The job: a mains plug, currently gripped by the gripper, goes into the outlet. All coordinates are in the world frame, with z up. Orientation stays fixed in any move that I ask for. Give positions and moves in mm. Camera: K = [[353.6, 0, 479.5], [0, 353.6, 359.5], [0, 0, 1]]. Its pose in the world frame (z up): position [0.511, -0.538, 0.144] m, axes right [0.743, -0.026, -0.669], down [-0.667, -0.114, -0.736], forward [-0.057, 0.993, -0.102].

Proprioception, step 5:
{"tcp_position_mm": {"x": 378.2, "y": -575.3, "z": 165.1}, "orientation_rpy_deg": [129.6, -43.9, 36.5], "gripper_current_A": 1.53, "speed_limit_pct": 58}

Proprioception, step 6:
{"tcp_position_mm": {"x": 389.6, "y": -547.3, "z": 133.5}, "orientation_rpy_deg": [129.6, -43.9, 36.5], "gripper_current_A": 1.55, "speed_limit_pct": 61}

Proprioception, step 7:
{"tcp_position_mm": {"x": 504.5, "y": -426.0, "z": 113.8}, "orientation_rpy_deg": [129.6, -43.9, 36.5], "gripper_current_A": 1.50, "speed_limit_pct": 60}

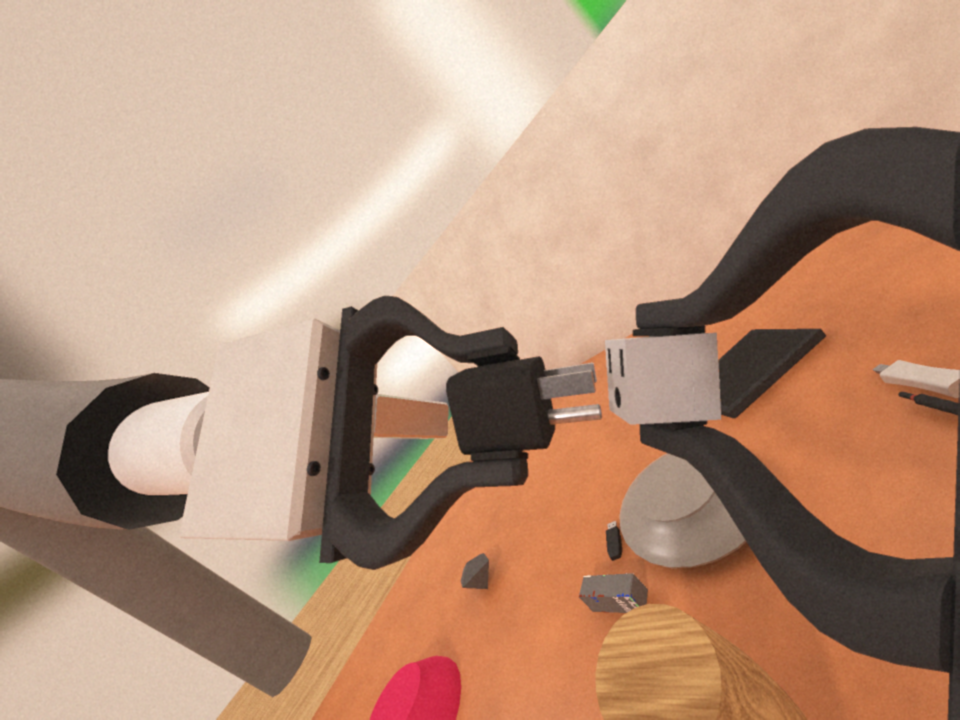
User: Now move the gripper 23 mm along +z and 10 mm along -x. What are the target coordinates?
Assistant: {"x": 494.5, "y": -426.0, "z": 136.8}

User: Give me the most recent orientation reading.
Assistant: [129.6, -43.9, 36.5]
